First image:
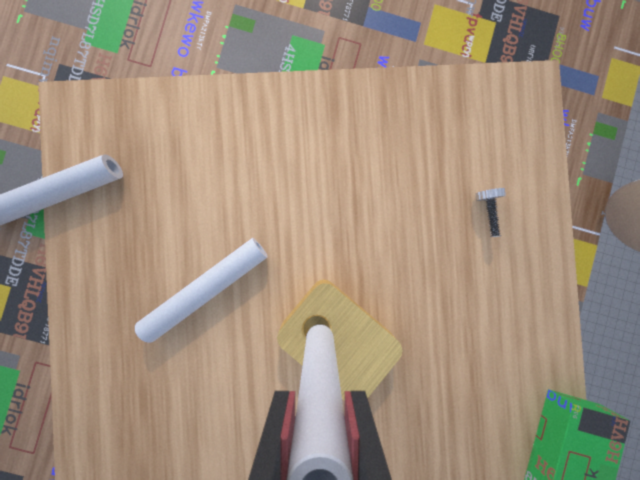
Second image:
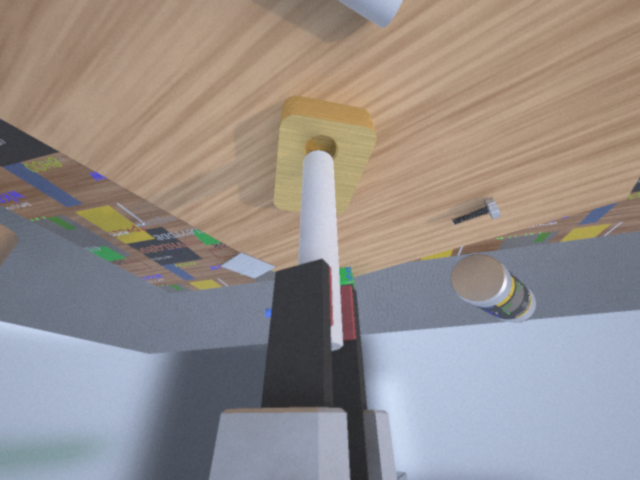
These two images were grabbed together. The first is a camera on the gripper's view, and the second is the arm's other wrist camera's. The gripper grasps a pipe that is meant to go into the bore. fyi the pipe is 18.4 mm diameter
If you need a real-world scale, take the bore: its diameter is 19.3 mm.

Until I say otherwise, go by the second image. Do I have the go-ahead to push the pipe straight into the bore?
Not yet. Move the pipe 2.0 mm to the right and 3.2 mm toward the viewer. Then push it straight in.
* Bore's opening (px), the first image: (316, 329)
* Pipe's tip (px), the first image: (320, 338)
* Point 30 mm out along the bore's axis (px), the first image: (317, 346)
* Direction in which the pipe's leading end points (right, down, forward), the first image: [0.00, 0.00, 1.00]
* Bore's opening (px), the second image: (320, 151)
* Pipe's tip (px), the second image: (318, 163)
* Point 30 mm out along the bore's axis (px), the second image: (322, 185)
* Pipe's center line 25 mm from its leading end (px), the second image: (318, 193)
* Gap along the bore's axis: 7.5 mm
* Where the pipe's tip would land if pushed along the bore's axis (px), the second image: (317, 155)
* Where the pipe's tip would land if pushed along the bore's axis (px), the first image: (319, 334)

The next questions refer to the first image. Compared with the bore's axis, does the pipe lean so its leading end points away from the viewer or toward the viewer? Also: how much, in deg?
1.0° toward
